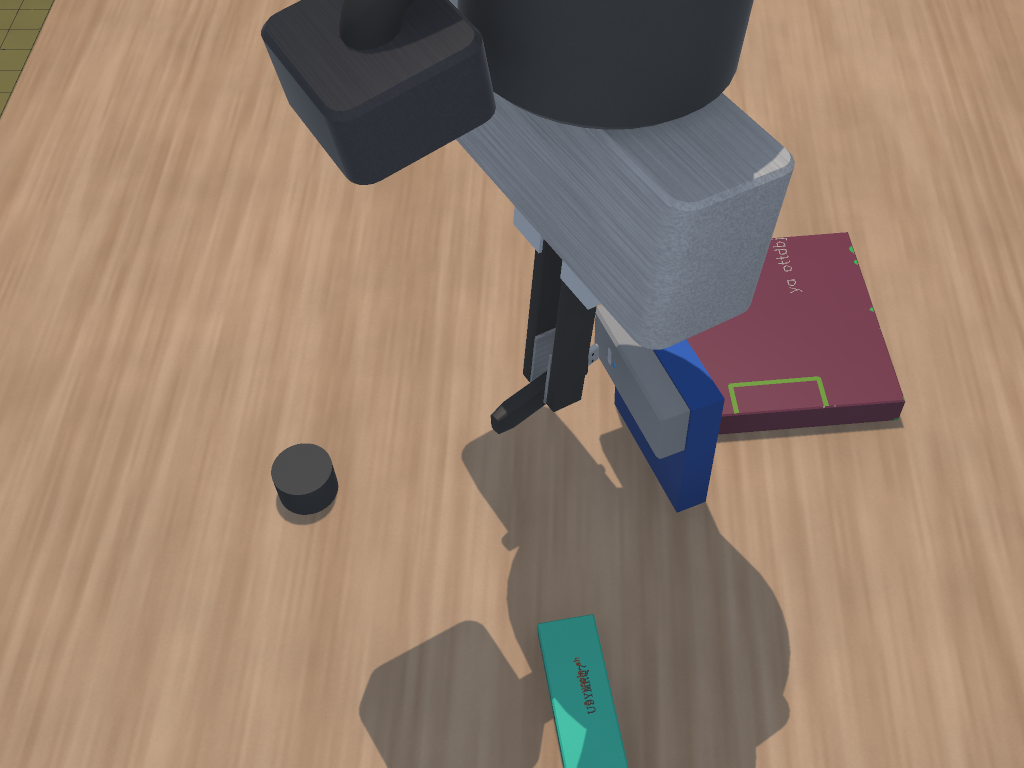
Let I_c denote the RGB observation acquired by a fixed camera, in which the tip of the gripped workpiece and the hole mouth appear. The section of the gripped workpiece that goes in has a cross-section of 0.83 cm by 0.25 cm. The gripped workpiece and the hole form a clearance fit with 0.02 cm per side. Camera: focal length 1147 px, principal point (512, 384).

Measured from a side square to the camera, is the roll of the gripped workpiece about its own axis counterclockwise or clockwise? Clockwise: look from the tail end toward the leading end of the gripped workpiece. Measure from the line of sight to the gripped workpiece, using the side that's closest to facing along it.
counterclockwise
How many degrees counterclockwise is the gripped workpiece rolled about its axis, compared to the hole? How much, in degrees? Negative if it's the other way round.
0
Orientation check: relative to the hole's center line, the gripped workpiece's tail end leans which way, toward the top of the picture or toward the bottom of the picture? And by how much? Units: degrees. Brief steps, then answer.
Leading end at (597, 350)
30 mm back along its center line: (534, 395)
If it were straight, that would be at (520, 377)
The difference has a component of 21.8 px toward the bottom of the picture
At about 2.83 px/mm, that's 21.8 / 2.83 = 7.7 mm
Its tail end leans asin(7.7 / 30) = 15° that way, so its leading end points toward the top of the picture
Answer: down, 15°
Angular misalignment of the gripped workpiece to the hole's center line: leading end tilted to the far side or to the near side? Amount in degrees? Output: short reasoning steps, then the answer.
If it were straight, the gripped workpiece would be seen about 74° from end-on
It's seen about 63° from end-on
Its tail end leans 74 - 63 = 11° to the near side, so its leading end points to the far side
Answer: far side, 11°
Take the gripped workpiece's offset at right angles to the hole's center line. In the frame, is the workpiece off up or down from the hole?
up
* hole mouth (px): (609, 356)
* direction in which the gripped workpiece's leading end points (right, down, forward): [0.75, -0.54, 0.38]
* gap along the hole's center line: 3.4 mm
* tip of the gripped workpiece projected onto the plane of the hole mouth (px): (605, 347)
